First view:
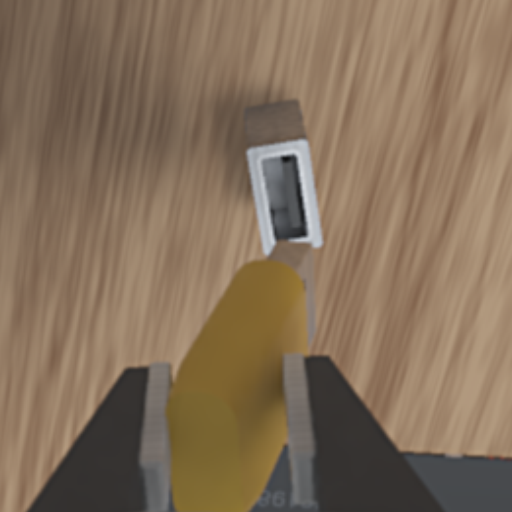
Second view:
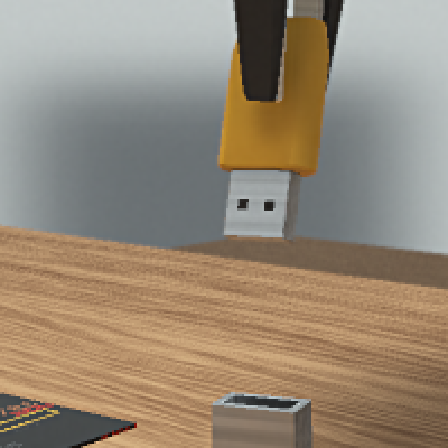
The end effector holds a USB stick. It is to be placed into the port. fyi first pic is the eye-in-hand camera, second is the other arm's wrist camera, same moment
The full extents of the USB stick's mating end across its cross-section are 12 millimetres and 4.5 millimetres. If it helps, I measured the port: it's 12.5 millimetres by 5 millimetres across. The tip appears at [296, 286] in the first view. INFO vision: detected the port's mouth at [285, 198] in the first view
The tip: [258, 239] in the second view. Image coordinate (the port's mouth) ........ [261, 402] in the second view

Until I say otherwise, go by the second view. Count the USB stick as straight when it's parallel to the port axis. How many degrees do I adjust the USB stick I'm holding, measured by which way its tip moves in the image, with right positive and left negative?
8°
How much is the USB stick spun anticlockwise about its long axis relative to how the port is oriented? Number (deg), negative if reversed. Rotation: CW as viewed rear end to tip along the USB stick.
-6
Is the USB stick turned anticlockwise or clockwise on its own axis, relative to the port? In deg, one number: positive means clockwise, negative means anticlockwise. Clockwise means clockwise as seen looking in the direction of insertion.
6
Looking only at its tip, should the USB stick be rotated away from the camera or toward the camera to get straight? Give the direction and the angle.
Away from the camera, 15°
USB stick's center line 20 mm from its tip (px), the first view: [254, 366]
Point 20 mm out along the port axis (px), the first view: [293, 258]
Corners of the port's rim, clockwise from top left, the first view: [260, 158], [297, 152], [309, 237], [274, 243]
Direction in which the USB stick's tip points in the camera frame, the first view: [0.28, -0.52, 0.81]
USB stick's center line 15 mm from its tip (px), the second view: [268, 154]
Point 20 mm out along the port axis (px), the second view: [259, 285]
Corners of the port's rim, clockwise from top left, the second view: [222, 402], [234, 395], [300, 401], [289, 409]
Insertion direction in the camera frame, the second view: [0.02, 1.00, -0.05]
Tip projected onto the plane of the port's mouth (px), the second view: [260, 402]
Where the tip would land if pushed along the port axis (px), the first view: [285, 199]
